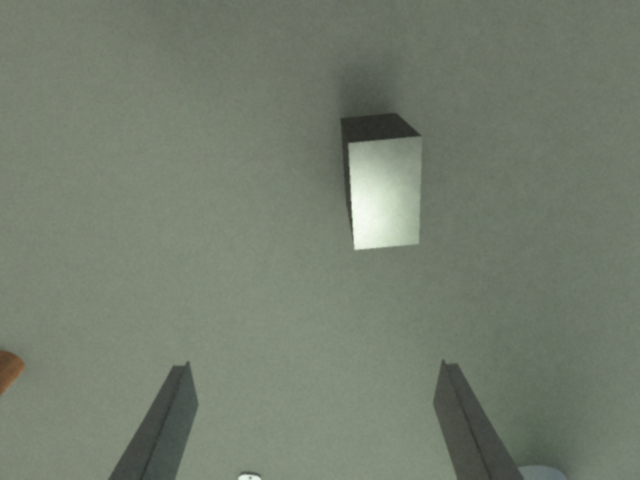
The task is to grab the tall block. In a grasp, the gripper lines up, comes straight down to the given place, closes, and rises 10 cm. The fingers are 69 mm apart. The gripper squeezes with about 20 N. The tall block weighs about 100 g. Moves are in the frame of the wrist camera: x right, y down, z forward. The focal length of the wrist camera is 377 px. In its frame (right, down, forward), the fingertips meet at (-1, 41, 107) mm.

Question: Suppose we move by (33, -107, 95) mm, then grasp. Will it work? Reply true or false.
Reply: true

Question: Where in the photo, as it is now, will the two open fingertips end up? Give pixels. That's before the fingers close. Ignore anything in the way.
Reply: (315, 116) and (444, 116)
